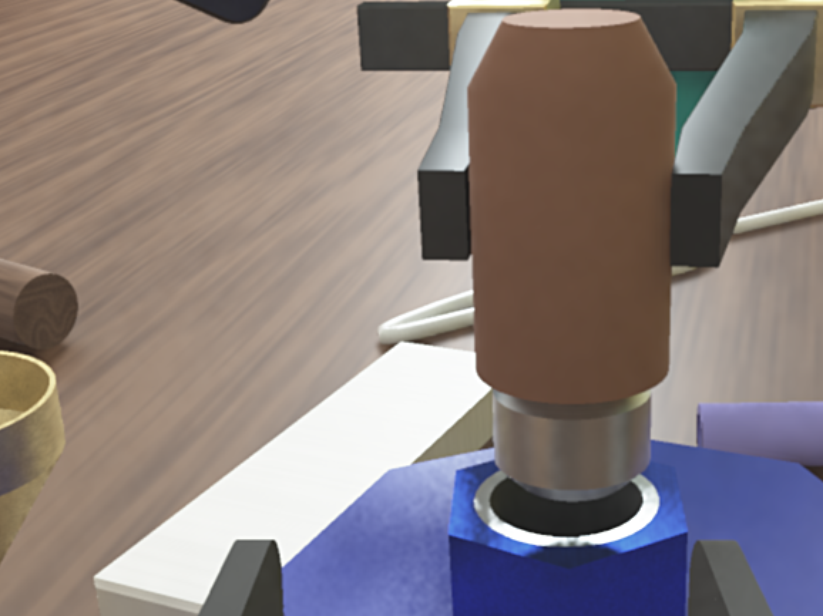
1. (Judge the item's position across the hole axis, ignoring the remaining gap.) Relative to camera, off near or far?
Near
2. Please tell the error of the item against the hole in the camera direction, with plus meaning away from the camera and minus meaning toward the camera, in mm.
-5.5 mm
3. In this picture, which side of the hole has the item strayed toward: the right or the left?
It has strayed toward the right.
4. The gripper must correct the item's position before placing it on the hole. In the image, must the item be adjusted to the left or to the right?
To the left
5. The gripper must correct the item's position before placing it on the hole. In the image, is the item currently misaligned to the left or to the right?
To the right
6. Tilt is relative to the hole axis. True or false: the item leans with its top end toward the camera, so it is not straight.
False
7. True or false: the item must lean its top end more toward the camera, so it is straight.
True
